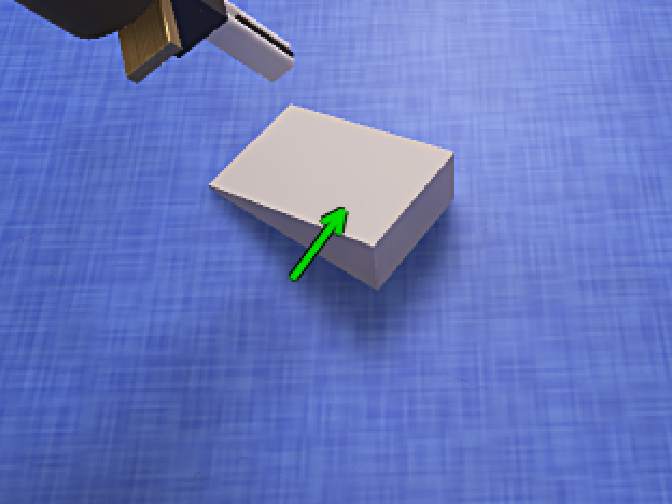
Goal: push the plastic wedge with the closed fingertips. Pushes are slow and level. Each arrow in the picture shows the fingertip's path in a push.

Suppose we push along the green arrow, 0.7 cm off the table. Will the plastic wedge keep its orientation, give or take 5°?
Yes

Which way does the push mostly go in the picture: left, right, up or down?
up

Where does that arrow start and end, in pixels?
From (293, 277) to (341, 212)
